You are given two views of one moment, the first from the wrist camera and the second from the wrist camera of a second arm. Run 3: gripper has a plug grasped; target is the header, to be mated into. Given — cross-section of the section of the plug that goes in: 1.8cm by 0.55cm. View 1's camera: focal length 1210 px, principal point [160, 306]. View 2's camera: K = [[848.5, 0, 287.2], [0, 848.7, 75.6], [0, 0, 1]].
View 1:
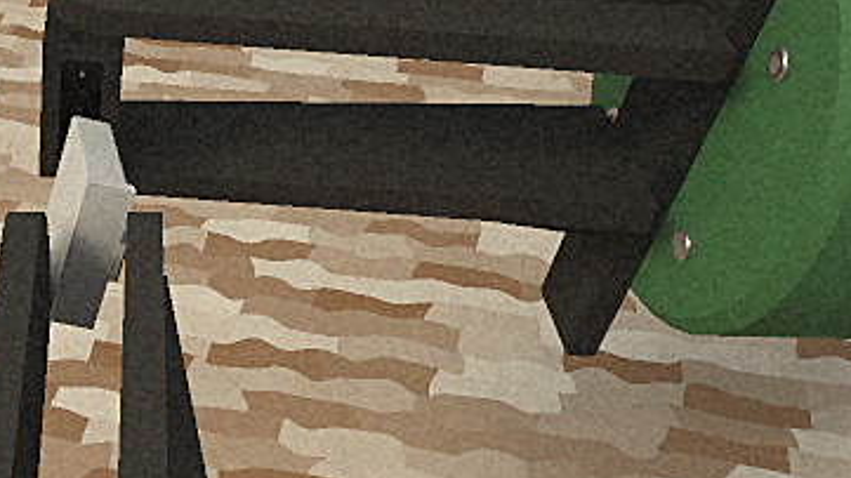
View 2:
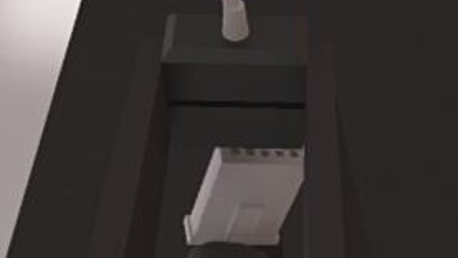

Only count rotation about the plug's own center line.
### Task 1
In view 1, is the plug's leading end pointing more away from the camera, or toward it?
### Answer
away

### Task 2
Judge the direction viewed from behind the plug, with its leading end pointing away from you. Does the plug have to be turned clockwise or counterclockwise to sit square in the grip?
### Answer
counterclockwise

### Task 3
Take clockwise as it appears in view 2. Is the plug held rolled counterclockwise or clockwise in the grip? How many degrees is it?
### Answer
17° counterclockwise
